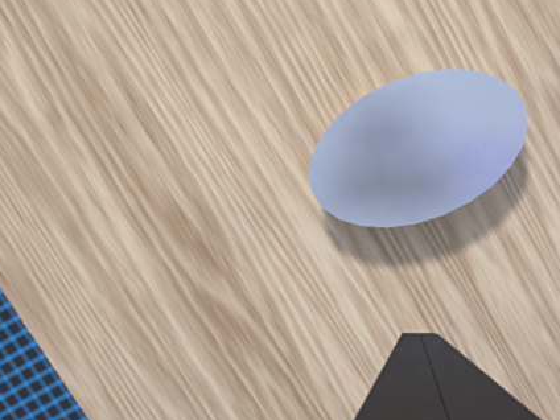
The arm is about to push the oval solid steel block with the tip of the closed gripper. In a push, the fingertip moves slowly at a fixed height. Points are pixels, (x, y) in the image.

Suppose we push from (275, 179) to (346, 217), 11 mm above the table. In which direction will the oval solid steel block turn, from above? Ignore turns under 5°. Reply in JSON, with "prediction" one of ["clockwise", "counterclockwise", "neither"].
{"prediction": "counterclockwise"}
